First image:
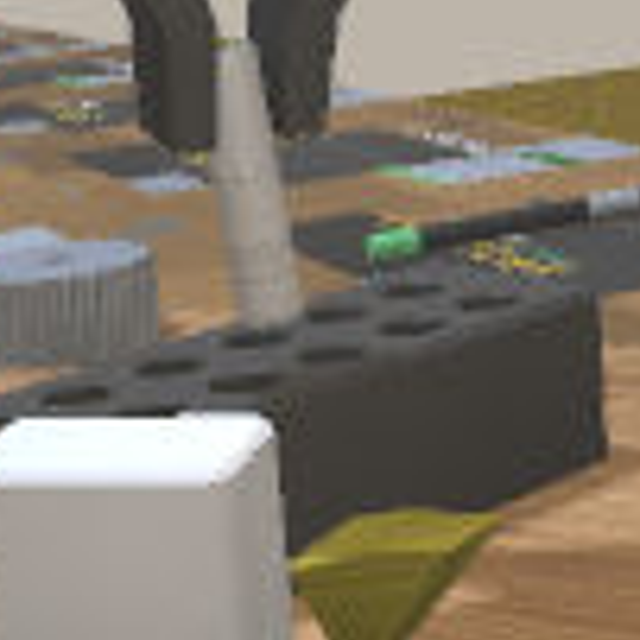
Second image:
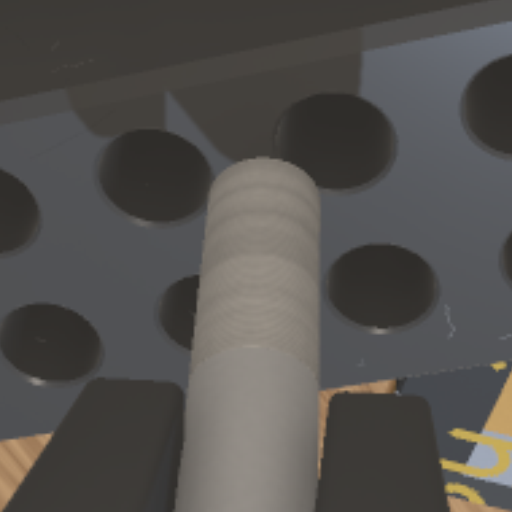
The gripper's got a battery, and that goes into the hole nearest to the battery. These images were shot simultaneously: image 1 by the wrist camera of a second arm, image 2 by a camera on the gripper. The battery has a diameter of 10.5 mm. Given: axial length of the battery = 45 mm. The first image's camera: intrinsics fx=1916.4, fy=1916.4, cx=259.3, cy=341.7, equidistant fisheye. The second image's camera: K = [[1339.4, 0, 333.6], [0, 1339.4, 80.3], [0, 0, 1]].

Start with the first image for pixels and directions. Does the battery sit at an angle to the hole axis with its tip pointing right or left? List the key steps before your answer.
Tip at (272, 319)
30 mm back along its center line: (237, 134)
If it were straight, that would be at (253, 133)
The difference has a component of 16.1 px left
At about 6.41 px/mm, that's 16.1 / 6.41 = 2.5 mm
Its back end leans asin(2.5 / 30) = 5° that way, so its tip points right
=> right
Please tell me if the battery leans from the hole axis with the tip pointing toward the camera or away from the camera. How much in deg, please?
2° toward
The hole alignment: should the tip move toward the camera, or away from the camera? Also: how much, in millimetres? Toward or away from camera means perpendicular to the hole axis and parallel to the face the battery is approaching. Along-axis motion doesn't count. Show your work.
The first image: tip at (272, 319), hole at (244, 382)
The second image: tip at (264, 198), hole at (334, 144)
Let g be the gap along the axis, d the offset away from the first image's camera, and s the offset to the right in the first image
s ≈ 5.5 mm
In the first image it looks 9.5 mm out along the axis: 0.96 g + 0.27 d = 9.5
In the second image it looks 5.7 mm out along the axis: 0.56 g + 0.78 d - 0.29 s = 5.7
Solving: g = 9.1 mm, d = 2.8 mm
=> 2.8 mm toward
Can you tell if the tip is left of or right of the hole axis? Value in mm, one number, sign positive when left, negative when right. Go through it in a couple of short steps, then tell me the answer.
Tip at (272, 319), hole at (244, 382)
Gap along the axis ≈ 9.1 mm
Pushed straight in, it lands at (278, 374)
Its miss has a component of 34.3 px right
Scale that way ≈ 6.27 px/mm
Offset = 34.3 / 6.27 = 5.5 mm
=> -5.5
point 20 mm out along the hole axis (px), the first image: (231, 259)
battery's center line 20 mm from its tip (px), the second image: (255, 357)
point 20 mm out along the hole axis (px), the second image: (322, 273)
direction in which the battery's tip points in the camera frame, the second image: [0.00, -0.58, 0.81]
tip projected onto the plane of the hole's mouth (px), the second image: (273, 144)
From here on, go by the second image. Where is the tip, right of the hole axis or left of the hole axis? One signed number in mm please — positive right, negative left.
-6.0
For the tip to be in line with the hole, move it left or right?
right
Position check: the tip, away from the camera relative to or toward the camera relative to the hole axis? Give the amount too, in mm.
0.9 mm away
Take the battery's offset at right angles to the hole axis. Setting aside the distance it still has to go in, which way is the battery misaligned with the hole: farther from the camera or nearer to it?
Farther
